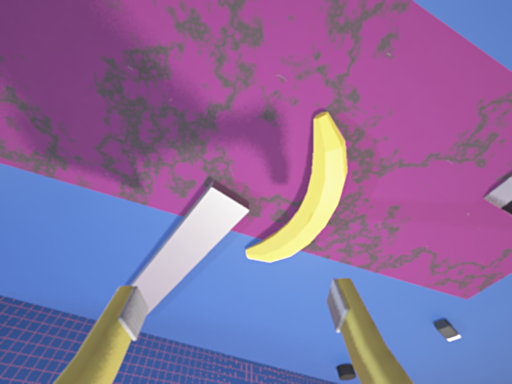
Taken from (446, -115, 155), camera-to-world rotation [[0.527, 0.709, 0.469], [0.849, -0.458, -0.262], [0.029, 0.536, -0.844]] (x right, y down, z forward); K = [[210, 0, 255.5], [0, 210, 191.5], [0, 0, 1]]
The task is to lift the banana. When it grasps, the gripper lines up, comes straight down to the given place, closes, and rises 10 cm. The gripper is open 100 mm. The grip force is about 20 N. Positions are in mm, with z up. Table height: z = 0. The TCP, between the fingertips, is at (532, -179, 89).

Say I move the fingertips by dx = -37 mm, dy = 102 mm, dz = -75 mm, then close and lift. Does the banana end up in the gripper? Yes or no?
No

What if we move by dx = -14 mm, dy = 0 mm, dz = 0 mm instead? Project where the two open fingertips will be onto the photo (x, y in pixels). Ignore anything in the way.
(121, 283) and (318, 276)

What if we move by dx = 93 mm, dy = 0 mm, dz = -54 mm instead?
(242, 289) and (346, 285)
